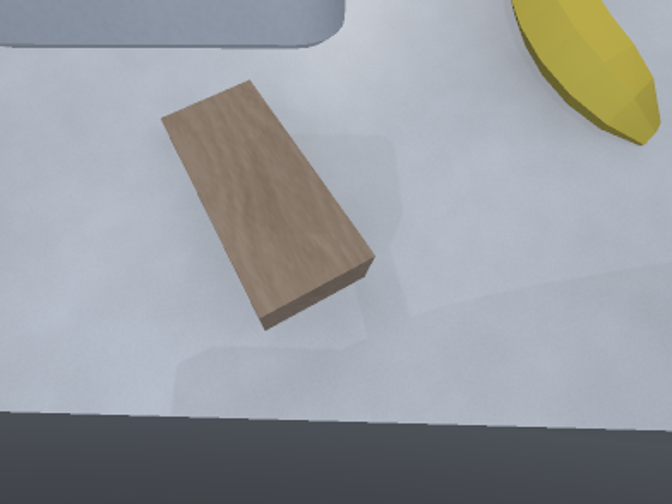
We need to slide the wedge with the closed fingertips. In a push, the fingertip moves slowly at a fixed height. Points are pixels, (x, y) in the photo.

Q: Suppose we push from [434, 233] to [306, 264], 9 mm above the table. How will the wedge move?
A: It slides, and turns clockwise by about 25° (seen from above).
